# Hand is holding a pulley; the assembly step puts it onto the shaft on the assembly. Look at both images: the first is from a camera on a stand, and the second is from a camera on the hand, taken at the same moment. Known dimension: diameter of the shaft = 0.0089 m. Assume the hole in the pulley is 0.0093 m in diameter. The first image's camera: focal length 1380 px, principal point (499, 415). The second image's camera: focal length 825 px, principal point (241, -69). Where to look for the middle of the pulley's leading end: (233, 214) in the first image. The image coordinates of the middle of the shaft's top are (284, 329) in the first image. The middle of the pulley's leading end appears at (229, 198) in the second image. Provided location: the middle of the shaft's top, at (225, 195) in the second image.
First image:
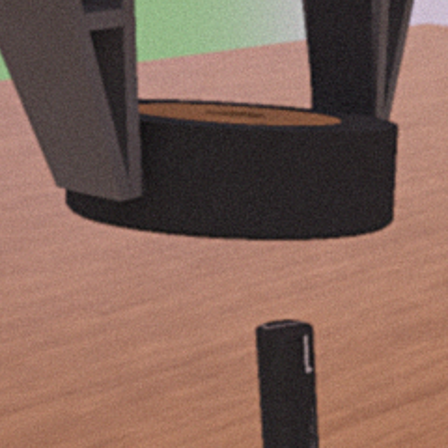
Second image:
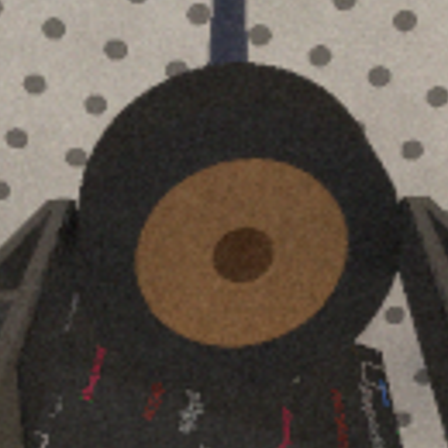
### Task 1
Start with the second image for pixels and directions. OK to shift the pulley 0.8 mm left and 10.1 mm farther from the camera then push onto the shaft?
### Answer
Not yet. Tilt the pulley's back end 8 degrees left, pivoting on its leading end. Then make that move, and push it straight on.
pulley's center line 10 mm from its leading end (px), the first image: (234, 147)
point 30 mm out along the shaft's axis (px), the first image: (274, 133)
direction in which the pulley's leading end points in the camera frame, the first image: [-0.08, 0.96, 0.28]
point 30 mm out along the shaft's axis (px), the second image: (222, 309)
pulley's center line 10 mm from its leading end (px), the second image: (238, 235)
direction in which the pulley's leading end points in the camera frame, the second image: [-0.15, -0.25, 0.96]
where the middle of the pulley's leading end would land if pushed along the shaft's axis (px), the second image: (230, 146)
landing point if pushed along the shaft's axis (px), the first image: (240, 314)

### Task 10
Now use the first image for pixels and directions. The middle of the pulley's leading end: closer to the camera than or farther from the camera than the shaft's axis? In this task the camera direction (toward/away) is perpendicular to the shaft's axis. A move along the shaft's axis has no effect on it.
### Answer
farther
